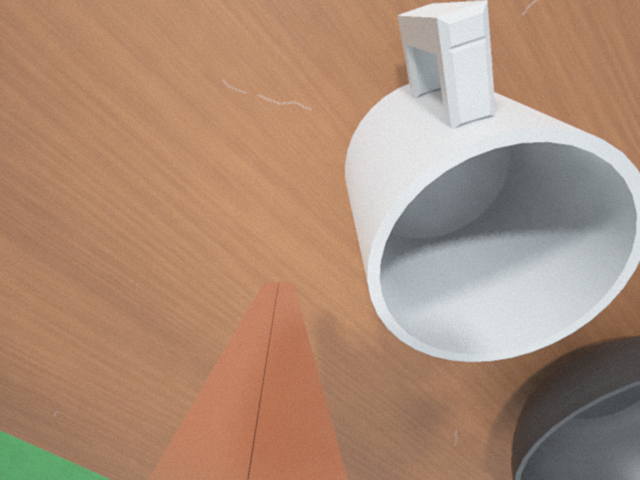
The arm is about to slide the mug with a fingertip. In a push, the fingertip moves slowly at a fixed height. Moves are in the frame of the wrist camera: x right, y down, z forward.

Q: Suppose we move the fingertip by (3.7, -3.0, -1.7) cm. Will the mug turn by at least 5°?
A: Yes.

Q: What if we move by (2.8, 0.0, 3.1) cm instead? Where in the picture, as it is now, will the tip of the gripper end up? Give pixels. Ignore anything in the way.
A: (355, 280)

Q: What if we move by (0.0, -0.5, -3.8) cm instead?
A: (262, 289)
